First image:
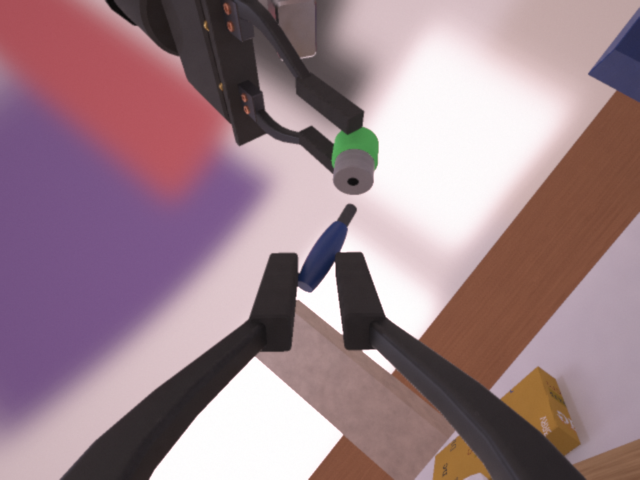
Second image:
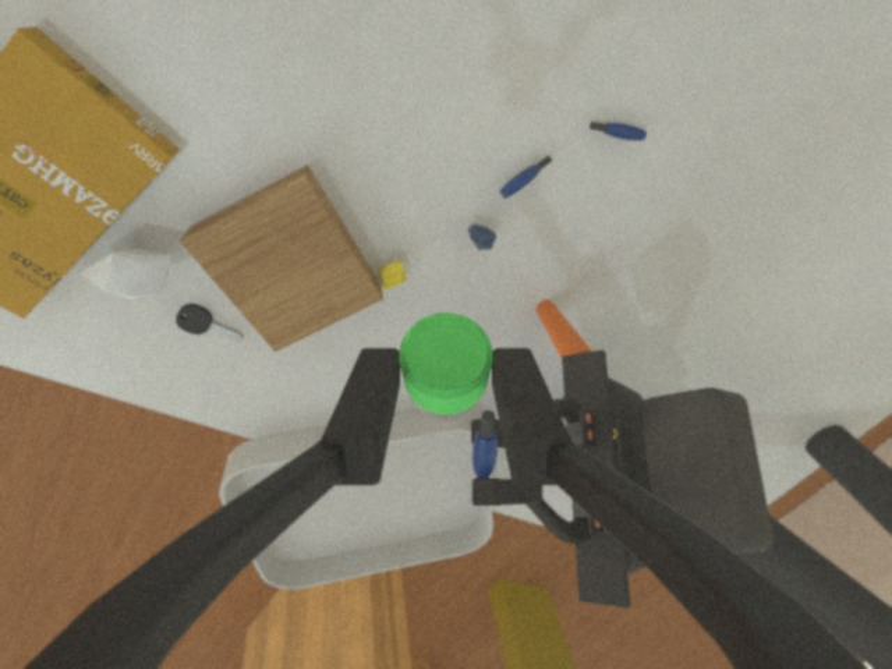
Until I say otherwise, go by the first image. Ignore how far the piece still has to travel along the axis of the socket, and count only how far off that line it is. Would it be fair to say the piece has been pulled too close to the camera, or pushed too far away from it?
pulled
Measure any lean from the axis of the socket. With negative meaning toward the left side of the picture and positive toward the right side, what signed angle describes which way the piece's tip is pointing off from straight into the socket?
+20°
